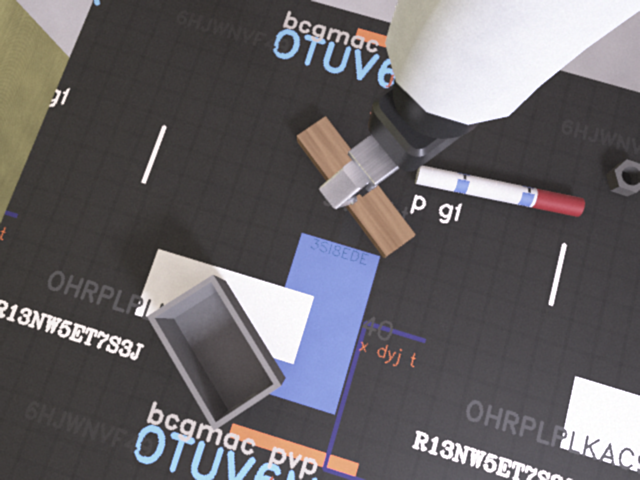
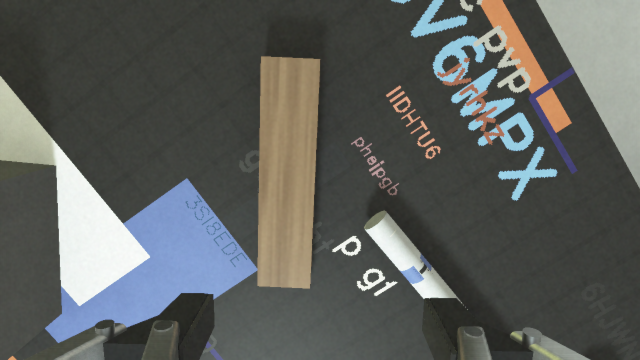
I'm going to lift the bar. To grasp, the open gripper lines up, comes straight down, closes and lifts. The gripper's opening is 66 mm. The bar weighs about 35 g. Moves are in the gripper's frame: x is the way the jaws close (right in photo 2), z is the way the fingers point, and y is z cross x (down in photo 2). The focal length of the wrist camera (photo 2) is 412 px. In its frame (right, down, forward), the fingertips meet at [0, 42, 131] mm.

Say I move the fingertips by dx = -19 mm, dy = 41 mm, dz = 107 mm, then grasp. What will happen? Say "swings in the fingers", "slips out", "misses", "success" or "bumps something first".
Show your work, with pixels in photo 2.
Open fingertips: [231, 279] and [342, 281]
Their height above the table: 8 mm
Way in: clear.
The fingers overlap it by 7 mm from their tips.
Width at the pads: 30 mm
Once gripped, the pads press on it head-on.
Weight: about 35 g
Center of mass: [288, 176], 62 mm horizontally from the middle of where it's gripped
The pads can hold that.
Answer: success
